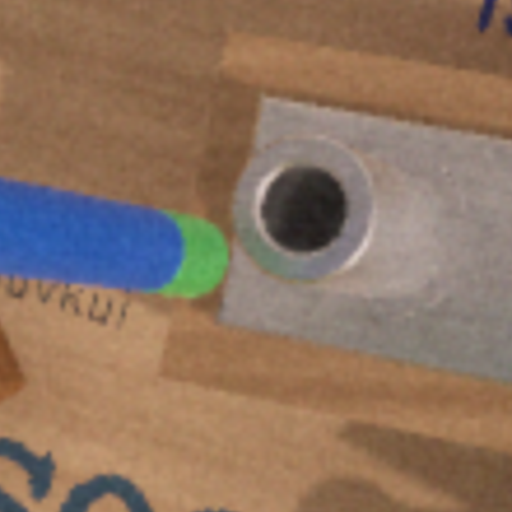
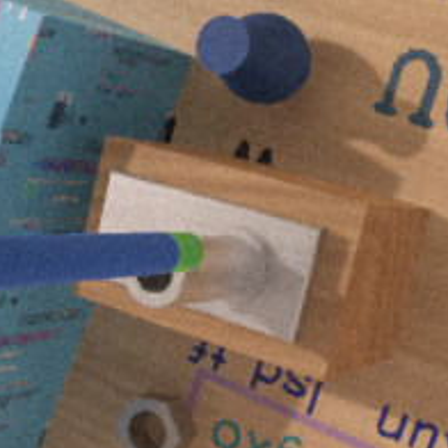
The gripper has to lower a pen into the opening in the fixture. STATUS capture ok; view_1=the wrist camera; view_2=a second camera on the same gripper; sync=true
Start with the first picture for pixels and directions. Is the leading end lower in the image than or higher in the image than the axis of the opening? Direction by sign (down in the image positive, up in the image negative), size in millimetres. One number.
+6.7
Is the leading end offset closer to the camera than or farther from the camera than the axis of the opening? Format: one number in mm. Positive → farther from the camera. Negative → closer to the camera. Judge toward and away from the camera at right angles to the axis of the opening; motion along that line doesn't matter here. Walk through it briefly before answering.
The first picture: leading end at (194, 257), opening at (302, 208)
The second picture: leading end at (187, 251), opening at (152, 272)
Let g be the gap along the axis, d the offset away from the first picture's camera, and s the offset downward in the first picture
s ≈ 6.7 mm
In the first picture it looks 8.2 mm out along the axis: 0.29 g + 0.95 d - 0.06 s = 8.2
In the second picture it looks -6.8 mm out along the axis: 0.53 g - 0.79 d - 0.31 s = -6.8
Solving: g = 3.2 mm, d = 8.1 mm
Final answer: +8.1
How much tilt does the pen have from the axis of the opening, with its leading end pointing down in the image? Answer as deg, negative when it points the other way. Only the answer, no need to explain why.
-1
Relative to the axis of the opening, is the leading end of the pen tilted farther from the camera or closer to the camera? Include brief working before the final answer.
If it were straight, the pen would be seen about 19° from end-on
It's seen about 23° from end-on
Its back end leans 23 - 19 = 4° farther from the camera, so its leading end points closer to the camera
Final answer: closer
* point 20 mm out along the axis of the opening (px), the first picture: (235, 188)
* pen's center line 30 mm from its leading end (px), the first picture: (47, 234)
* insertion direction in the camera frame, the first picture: [0.25, 0.07, 0.97]
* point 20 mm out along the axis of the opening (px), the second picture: (93, 276)
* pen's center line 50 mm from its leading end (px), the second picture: (37, 260)
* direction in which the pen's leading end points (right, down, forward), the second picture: [0.38, -0.07, 0.92]
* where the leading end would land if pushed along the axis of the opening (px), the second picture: (196, 251)
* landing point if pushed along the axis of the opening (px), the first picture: (205, 259)
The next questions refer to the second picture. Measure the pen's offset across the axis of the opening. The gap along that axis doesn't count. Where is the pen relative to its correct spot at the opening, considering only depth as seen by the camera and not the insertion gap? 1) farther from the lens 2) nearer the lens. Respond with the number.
2
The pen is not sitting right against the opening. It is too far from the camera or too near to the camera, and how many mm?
Too near to the camera, by 9.9 mm.
